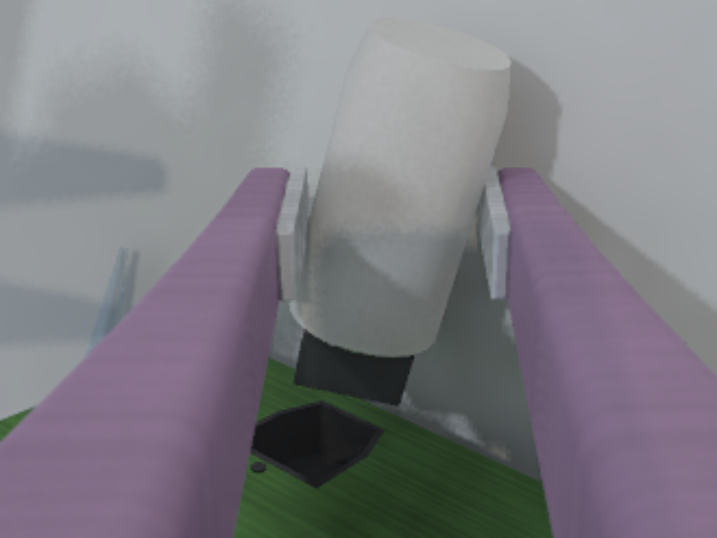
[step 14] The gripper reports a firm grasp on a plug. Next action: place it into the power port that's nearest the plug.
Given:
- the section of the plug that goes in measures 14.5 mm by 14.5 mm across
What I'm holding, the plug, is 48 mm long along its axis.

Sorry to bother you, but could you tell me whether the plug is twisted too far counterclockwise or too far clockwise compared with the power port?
Counterclockwise

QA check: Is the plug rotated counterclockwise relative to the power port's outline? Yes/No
Yes

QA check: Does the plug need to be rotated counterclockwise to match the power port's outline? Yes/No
No

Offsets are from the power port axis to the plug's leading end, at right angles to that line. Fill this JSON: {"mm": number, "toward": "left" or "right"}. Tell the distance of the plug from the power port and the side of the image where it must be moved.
{"mm": 4, "toward": "left"}

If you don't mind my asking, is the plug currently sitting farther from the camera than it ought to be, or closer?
farther

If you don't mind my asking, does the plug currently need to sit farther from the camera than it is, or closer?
closer

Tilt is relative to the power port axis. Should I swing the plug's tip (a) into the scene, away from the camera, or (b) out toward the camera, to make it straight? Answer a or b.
b

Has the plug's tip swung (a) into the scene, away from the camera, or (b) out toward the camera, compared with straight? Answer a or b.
a

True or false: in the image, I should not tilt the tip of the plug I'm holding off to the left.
True
